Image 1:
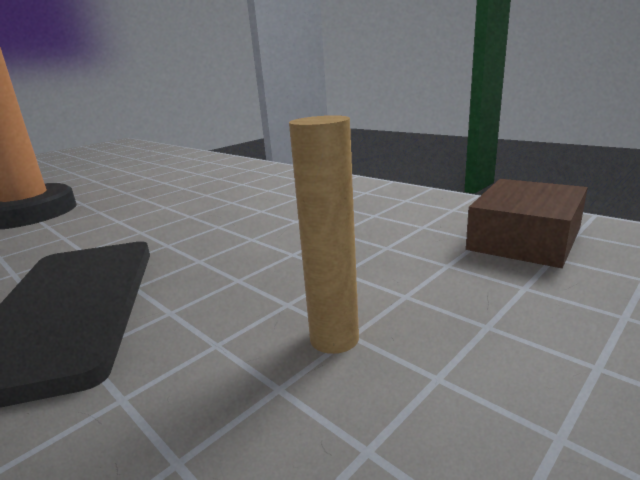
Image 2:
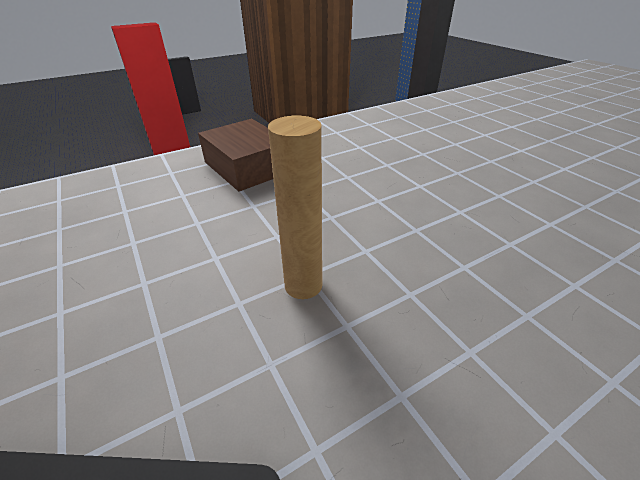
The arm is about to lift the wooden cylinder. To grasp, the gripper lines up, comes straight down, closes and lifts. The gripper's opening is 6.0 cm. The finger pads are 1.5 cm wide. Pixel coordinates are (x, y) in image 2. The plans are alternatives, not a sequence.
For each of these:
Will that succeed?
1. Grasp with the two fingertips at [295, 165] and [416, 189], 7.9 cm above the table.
No.
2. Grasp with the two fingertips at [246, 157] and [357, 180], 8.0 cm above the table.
Yes.
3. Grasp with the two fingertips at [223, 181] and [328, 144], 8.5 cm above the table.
Yes.
